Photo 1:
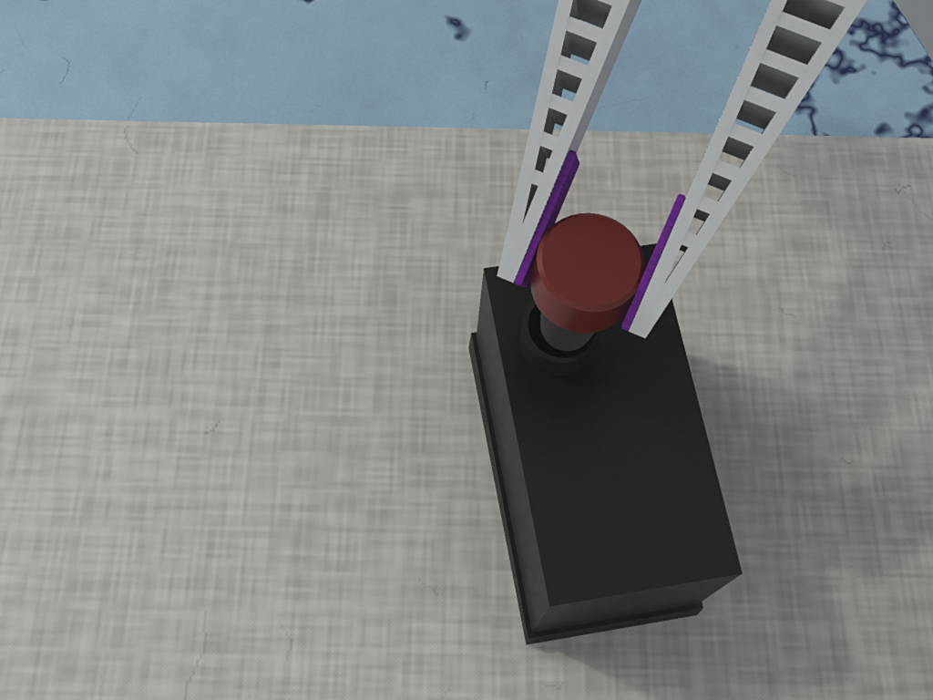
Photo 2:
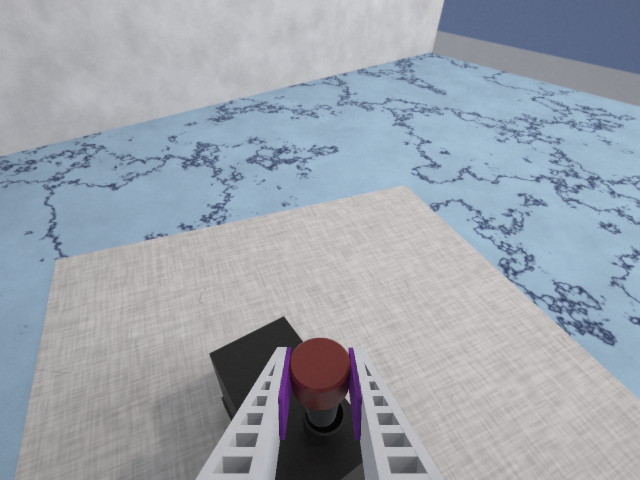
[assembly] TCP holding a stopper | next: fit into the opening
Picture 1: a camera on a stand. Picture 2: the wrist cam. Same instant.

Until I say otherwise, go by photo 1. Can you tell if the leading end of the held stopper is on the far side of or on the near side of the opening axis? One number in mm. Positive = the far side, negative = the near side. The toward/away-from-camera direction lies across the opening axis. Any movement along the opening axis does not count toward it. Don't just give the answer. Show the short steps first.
Photo 1: tip at (566, 326), opening at (562, 325)
Photo 2: tip at (321, 412), opening at (324, 412)
Let g be the gap along the axis, d the offset away from photo 1's camera, and s the offset to the right in photo 1
s ≈ 1.0 mm
In photo 1 it looks 0.0 mm out along the axis: 0.39 g + 0.92 d = 0.0
In photo 2 it looks 0.1 mm out along the axis: 0.43 g - 0.89 d - 0.13 s = 0.1
Solving: g = 0.3 mm, d = -0.1 mm
Answer: -0.1
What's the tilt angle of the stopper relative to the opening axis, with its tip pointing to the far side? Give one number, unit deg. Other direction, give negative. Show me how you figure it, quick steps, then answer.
Tip at (566, 326)
30 mm back along its center line: (585, 276)
If it were straight, that would be at (581, 275)
The difference has a component of 0.3 px to the near side
At about 4.13 px/mm, that's 0.3 / 4.13 = 0.1 mm
Its tail end leans asin(0.1 / 30) = 0° that way
Answer: 0
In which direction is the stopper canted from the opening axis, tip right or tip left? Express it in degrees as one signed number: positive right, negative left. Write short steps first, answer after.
Tip at (566, 326)
30 mm back along its center line: (585, 276)
If it were straight, that would be at (581, 275)
The difference has a component of 3.7 px right
At about 4.59 px/mm, that's 3.7 / 4.59 = 0.8 mm
Its tail end leans asin(0.8 / 30) = 2° that way, so its tip points left
Answer: -2
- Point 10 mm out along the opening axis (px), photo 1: (566, 309)
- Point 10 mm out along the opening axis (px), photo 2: (324, 401)
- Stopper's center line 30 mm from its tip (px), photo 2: (320, 374)
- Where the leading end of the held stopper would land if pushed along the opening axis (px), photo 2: (321, 412)
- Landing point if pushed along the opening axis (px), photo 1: (566, 327)
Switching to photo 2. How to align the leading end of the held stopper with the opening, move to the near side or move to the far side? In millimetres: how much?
0.0 mm
